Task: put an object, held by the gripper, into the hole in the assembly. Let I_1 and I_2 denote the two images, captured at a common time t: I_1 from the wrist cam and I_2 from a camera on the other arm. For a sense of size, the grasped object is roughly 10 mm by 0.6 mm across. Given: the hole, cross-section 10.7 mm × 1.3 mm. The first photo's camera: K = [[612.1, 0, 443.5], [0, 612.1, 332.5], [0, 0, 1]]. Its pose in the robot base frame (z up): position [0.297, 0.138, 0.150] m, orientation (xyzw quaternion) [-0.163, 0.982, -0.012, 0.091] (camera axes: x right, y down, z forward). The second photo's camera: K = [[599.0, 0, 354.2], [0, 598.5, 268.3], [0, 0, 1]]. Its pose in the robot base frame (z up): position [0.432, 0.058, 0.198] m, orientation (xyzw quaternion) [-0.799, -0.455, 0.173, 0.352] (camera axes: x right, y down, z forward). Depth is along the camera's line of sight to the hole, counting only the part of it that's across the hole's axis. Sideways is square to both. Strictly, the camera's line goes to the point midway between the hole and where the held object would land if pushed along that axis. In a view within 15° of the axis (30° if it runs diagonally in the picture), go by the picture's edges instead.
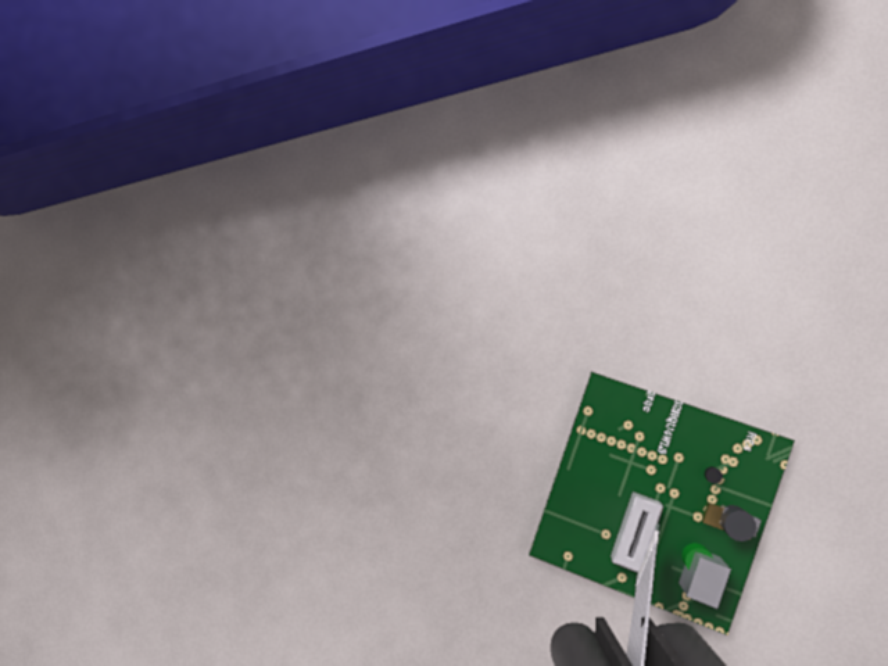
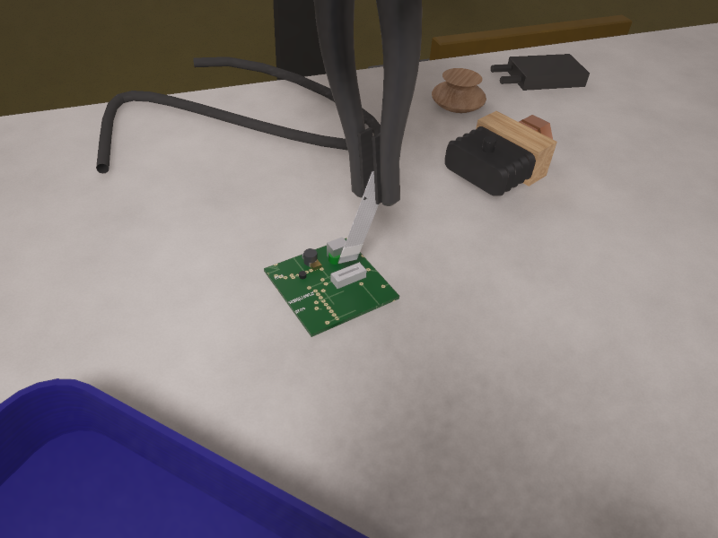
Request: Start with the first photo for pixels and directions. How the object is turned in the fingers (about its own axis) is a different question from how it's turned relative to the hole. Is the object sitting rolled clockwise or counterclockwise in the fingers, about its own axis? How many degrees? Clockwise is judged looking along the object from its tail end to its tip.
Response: 17 degrees clockwise
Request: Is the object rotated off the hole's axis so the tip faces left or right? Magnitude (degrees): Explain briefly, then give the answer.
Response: Tip at [649, 544]
30 mm back along its center line: [639, 616]
If it were straight, that would be at [677, 597]
The difference has a component of 42.5 px left
At about 6.12 px/mm, that's 42.5 / 6.12 = 6.9 mm
Its tail end leans asin(6.9 / 30) = 13° that way, so its tip points right
Final answer: 13 degrees right
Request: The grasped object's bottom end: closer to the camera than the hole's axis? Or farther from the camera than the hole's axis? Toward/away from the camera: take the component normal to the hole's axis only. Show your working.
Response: The first photo: tip at [649, 544], hole at [638, 535]
The second photo: tip at [347, 261], hole at [348, 271]
Let g be the gap along the axis, d the offset away from the first photo's camera, and s the offset to the right in the first photo
s ≈ 1.1 mm
In the first photo it looks 2.6 mm out along the axis: 0.28 g + 0.96 d - 0.01 s = 2.6
In the second photo it looks 4.6 mm out along the axis: 0.72 g + 0.68 d + 0.13 s = 4.6
Solving: g = 5.0 mm, d = 1.3 mm
Final answer: Farther
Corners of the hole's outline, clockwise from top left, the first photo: [643, 510], [648, 513], [633, 559], [627, 556]
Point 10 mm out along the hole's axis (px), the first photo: [644, 548]
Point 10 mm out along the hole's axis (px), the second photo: [349, 255]
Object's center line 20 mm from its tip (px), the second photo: [359, 229]
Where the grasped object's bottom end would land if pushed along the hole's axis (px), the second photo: [347, 269]
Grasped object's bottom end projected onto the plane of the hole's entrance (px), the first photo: [645, 538]
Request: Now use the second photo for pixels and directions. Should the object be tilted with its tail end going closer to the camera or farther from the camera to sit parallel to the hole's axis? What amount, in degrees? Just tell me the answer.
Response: 1 degree farther
